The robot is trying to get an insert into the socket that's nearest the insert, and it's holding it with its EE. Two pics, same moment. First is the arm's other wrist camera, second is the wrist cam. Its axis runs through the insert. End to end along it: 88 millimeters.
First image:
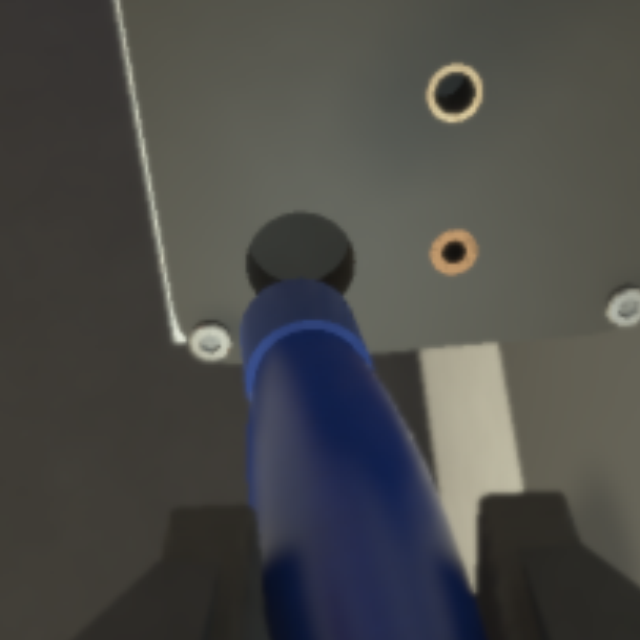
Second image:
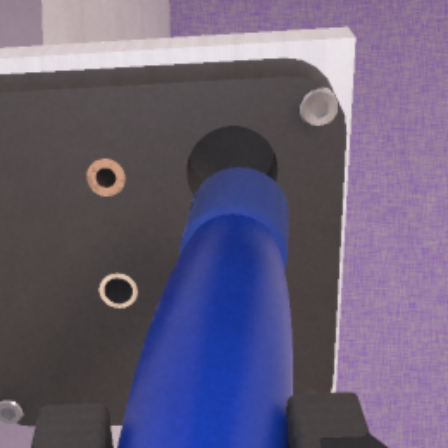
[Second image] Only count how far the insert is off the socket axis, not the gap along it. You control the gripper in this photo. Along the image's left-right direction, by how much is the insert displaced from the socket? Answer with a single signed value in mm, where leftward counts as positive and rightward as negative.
-1.2 mm
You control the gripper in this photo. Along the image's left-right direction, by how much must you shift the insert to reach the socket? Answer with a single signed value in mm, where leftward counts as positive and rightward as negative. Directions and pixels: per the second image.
+1.2 mm
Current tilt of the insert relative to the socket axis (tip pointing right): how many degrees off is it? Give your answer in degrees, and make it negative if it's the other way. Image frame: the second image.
4.6
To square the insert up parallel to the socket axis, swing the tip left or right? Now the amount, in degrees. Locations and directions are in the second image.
4.6° left
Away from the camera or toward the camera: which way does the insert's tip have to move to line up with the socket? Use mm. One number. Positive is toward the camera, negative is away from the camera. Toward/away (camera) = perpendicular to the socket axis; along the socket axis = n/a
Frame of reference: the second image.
-0.4
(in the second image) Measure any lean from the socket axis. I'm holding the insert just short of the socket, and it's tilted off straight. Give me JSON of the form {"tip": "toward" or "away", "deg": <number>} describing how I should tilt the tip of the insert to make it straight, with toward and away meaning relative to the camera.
{"tip": "away", "deg": 3.5}
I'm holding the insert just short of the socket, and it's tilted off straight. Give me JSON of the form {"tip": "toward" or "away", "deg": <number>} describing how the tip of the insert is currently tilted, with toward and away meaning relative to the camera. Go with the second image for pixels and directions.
{"tip": "toward", "deg": 3.5}
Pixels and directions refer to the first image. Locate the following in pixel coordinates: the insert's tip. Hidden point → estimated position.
(297, 331)
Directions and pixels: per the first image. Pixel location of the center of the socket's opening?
(300, 265)
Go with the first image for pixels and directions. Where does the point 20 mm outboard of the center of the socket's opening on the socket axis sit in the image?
(304, 320)
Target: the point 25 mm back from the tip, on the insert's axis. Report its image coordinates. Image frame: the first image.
(318, 412)
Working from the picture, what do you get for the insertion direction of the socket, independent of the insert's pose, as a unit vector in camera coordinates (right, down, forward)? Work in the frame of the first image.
[-0.05, -0.58, 0.81]
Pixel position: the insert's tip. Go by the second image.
(239, 212)
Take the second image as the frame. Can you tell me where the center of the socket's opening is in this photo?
(232, 171)
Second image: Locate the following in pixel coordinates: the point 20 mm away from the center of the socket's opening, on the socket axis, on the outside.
(232, 209)
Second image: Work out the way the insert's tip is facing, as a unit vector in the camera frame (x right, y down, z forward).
[0.14, -0.60, 0.79]
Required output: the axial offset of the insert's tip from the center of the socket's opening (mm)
22.6
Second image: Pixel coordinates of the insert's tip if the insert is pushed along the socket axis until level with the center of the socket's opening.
(238, 169)
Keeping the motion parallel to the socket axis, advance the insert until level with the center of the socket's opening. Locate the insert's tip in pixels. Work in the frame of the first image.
(293, 268)
